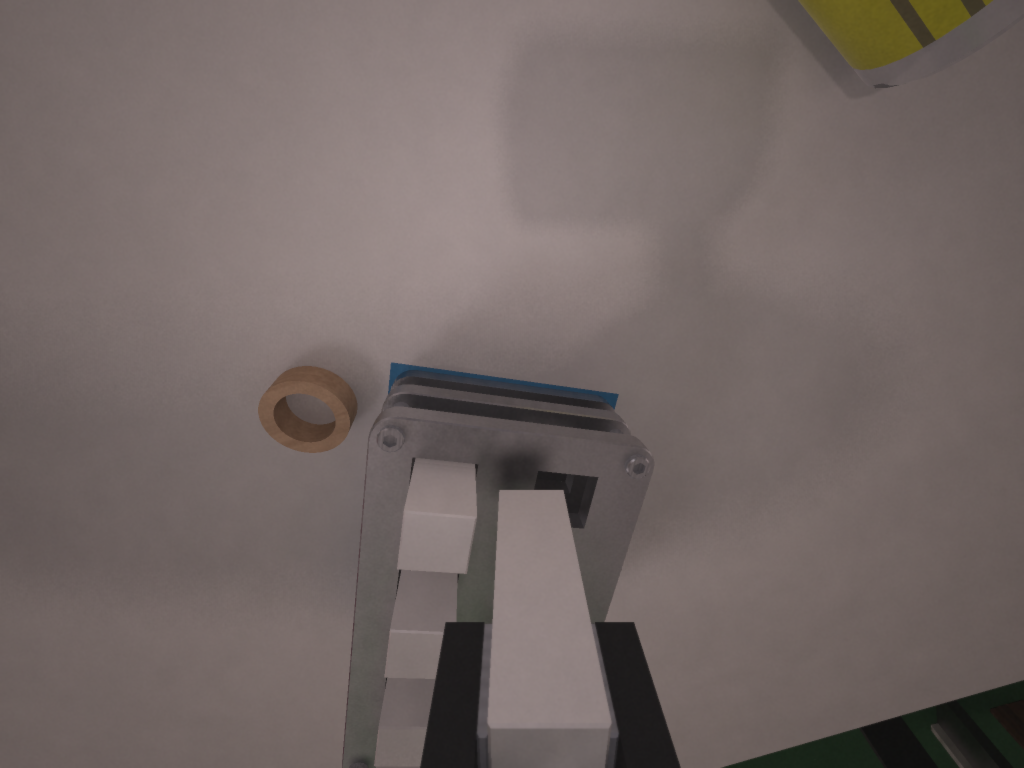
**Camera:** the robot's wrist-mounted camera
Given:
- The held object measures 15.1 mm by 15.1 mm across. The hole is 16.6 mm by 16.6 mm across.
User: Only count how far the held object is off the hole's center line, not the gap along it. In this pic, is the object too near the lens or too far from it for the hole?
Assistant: Too near
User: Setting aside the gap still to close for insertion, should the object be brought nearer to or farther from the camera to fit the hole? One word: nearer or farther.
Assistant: farther
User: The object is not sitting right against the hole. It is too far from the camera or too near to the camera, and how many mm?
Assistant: Too near to the camera, by 6 mm.
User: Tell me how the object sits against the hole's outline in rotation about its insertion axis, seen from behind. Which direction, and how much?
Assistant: Counterclockwise, 10 degrees
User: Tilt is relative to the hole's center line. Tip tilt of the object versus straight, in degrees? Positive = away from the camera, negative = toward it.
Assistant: +2°
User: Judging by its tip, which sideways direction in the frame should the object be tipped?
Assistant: Left
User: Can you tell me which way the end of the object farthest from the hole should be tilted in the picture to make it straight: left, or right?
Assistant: Right
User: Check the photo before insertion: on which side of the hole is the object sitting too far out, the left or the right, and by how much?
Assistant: The left, 9 mm
